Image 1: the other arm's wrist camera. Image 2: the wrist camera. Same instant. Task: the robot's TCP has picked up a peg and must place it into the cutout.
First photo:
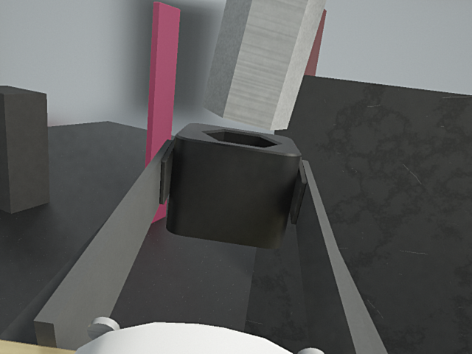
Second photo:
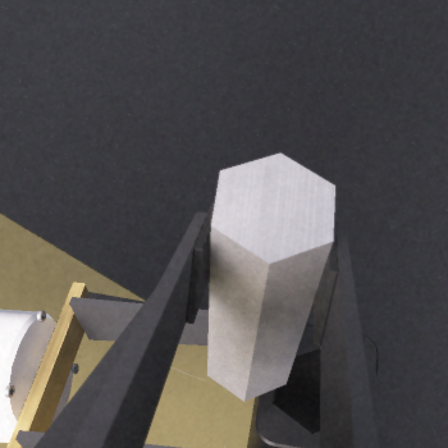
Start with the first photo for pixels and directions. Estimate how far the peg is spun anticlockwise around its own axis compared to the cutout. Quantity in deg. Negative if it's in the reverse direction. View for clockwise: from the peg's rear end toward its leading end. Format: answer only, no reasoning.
3.2
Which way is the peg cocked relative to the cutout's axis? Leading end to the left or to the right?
Left
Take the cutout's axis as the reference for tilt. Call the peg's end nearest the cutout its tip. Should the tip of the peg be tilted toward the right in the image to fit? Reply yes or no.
yes
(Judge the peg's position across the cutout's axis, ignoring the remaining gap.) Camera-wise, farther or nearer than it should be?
Nearer
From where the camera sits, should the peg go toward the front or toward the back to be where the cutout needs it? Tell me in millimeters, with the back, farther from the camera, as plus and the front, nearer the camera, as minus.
+27.2 mm
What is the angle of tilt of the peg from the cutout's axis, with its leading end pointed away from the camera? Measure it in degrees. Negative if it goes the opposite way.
0.9
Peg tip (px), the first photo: [244, 117]
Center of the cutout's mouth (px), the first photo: [242, 137]
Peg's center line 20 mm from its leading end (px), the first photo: [259, 62]
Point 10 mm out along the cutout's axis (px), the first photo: [245, 115]
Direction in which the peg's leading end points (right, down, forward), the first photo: [-0.26, 0.92, 0.29]
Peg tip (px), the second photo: [249, 358]
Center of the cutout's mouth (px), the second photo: [316, 387]
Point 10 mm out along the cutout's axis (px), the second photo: [321, 375]
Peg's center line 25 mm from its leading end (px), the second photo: [254, 329]
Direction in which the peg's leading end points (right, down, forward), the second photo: [-0.11, 0.51, 0.85]
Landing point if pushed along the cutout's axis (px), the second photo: [245, 374]
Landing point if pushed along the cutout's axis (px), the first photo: [239, 149]
